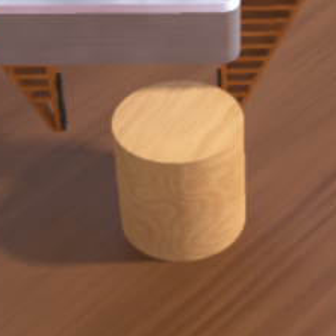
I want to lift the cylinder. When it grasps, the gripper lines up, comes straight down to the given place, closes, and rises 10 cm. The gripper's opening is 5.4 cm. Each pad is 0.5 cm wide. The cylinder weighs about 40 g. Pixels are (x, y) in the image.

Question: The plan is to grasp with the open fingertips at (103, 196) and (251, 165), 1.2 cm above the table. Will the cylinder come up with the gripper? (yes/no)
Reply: yes
